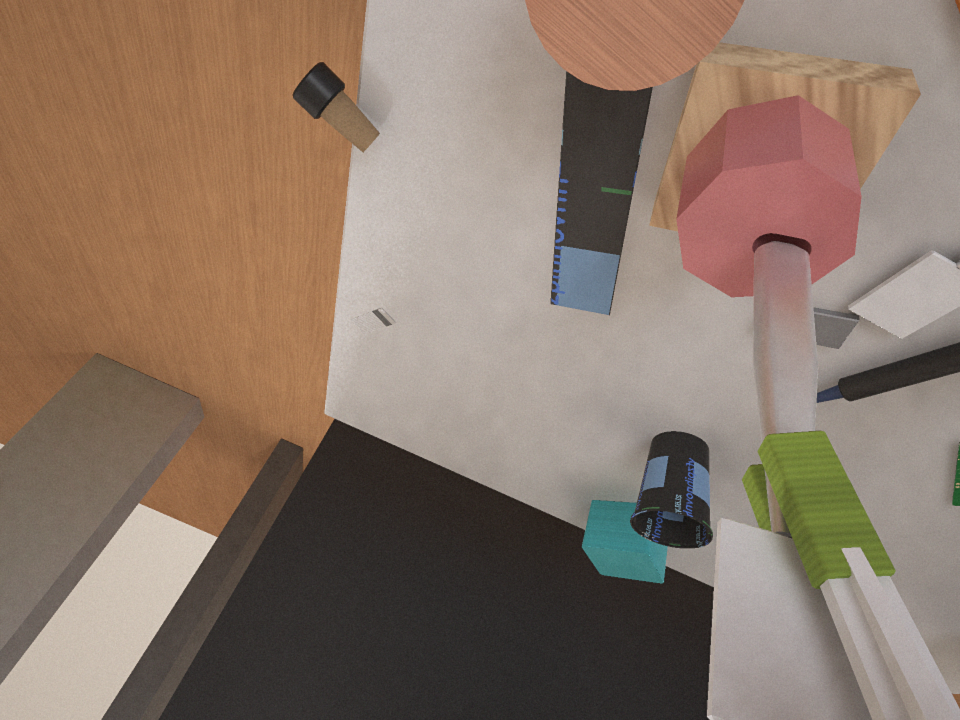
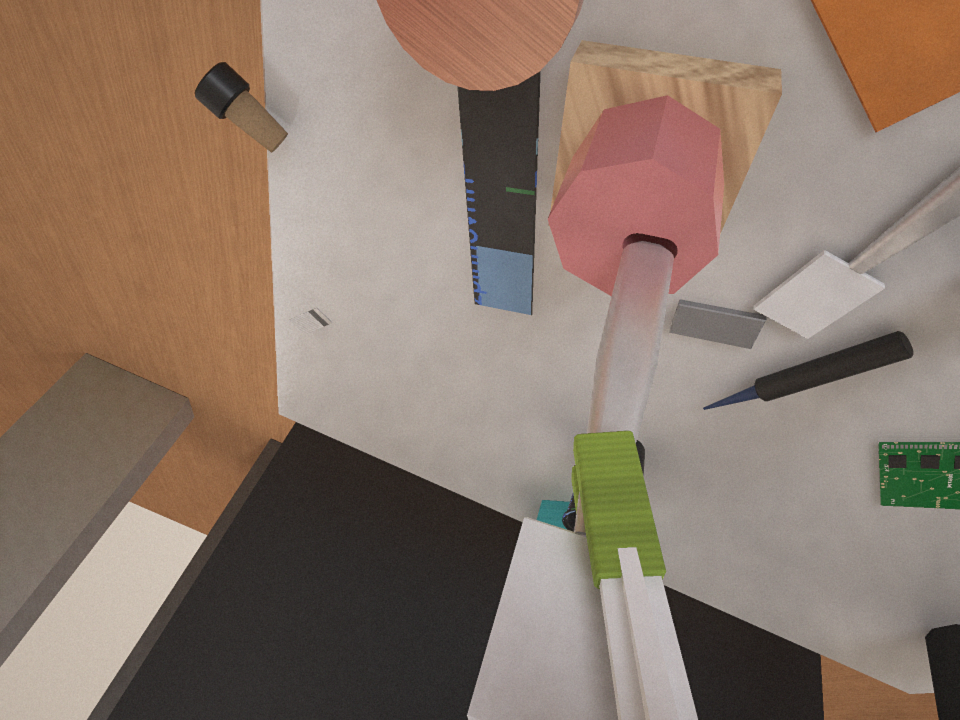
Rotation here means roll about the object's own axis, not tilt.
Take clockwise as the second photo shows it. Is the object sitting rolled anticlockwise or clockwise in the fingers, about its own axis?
Clockwise
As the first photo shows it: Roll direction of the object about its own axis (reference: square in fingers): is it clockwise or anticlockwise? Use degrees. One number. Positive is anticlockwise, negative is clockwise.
-6
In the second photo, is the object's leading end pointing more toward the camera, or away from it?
Away
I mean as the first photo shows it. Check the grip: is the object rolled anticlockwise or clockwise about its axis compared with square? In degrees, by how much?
6° clockwise
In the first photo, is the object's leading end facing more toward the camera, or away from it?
Away
